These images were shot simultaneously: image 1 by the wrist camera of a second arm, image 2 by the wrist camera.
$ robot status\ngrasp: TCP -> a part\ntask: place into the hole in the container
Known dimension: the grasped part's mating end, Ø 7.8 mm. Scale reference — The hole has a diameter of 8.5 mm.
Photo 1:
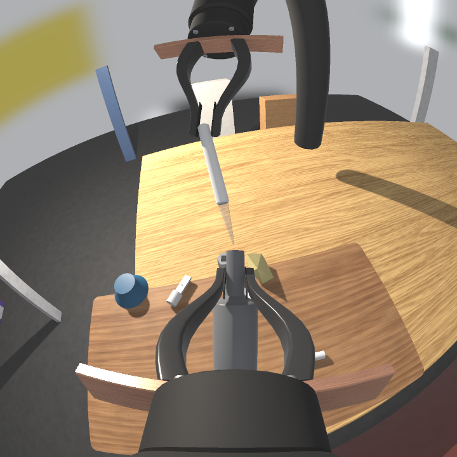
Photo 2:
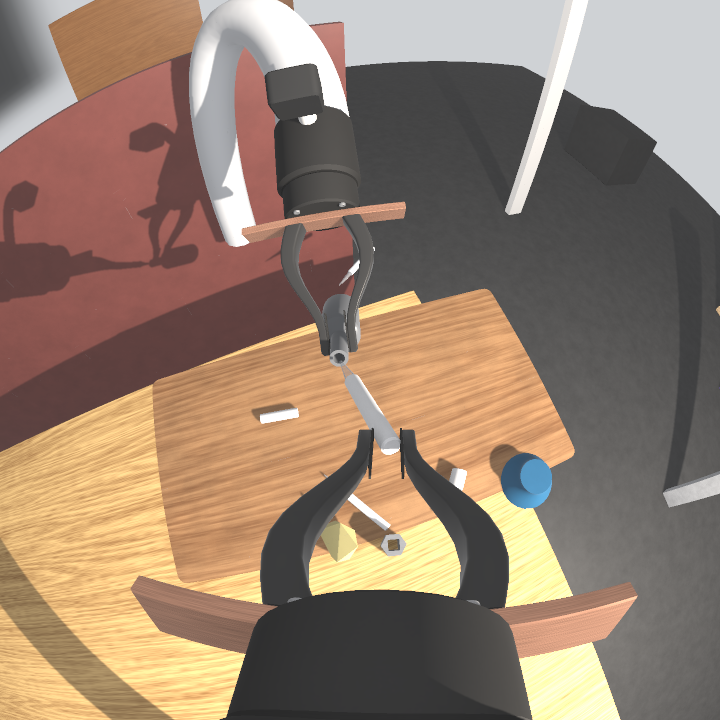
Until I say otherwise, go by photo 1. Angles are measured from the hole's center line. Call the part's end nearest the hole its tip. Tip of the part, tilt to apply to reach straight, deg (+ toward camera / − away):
4.3°
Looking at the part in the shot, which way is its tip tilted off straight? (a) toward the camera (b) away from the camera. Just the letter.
b
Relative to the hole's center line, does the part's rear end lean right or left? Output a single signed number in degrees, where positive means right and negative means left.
-14.6
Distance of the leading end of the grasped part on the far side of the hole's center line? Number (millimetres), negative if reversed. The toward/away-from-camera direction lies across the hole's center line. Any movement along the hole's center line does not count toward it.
0
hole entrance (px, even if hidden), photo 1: (235, 251)
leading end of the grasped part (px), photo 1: (233, 243)
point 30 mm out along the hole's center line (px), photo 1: (235, 211)
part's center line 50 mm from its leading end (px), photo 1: (217, 180)
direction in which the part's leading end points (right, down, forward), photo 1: [0.25, 0.96, -0.09]
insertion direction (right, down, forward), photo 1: [0.00, 0.99, -0.17]
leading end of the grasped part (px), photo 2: (340, 361)
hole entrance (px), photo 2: (339, 358)
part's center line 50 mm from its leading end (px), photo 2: (360, 394)
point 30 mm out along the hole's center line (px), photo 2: (338, 381)
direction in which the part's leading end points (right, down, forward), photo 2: [-0.29, -0.39, 0.87]
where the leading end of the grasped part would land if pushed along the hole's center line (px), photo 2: (340, 357)
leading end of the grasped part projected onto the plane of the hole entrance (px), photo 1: (233, 250)
